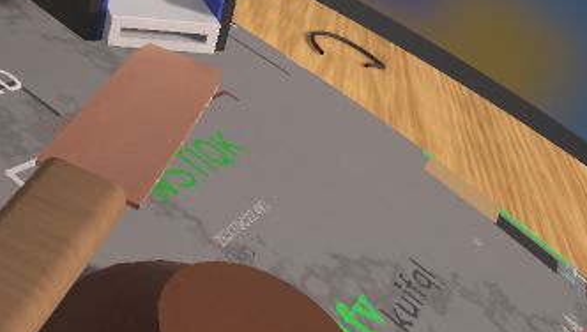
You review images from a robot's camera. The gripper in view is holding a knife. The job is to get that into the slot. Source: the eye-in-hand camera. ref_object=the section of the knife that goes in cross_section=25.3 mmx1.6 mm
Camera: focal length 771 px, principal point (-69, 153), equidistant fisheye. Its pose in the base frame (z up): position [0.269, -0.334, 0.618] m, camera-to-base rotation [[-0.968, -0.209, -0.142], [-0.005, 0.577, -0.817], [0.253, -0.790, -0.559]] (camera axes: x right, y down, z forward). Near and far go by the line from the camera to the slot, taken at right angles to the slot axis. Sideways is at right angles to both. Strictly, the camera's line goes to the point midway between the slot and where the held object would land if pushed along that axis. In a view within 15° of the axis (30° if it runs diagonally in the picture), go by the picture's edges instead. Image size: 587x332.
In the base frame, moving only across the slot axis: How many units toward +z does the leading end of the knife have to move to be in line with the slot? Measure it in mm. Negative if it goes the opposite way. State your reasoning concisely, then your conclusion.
Move to the right ≈ -2.2 mm, along [-0.64, 0.00, 0.76]
Move away from the viewer ≈ -3.0 mm, along [-0.76, 0.00, -0.64]
z: -2.2 × 0.76 + -3.0 × -0.64 = 0.2 mm
Answer: 0.2
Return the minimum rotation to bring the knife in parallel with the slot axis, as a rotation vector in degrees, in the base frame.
[12, 0, 33]
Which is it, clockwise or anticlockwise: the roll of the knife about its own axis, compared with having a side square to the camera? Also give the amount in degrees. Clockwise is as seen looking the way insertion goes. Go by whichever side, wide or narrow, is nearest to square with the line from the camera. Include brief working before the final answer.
Across its tip, its midline runs from (149, 43) to (221, 71)
Square to the camera, that would run from (153, 33) to (216, 82)
So it's rolled about 20° anticlockwise
Answer: anticlockwise, 20 degrees
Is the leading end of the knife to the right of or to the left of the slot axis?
right
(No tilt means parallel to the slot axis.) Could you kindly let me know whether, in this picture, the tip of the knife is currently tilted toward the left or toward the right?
The tip is tilted toward the right.
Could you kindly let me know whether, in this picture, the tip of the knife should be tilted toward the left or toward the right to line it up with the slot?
The tip should be tilted toward the left.
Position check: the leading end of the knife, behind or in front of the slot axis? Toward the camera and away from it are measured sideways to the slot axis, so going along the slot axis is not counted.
behind
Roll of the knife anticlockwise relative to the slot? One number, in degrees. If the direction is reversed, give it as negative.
0
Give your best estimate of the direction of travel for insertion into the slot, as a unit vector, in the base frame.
[0.00, -1.00, 0.00]
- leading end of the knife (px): (185, 57)
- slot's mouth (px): (164, 35)
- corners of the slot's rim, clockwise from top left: (120, 27), (207, 34), (205, 43), (119, 36)
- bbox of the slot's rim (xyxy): [119, 27, 207, 43]
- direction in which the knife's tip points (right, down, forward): [0.57, -0.51, 0.64]
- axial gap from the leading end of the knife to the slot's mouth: 10.9 mm
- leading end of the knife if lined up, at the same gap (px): (173, 53)
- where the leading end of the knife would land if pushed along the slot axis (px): (175, 39)
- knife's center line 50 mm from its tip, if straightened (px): (242, 162)
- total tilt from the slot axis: 35 degrees
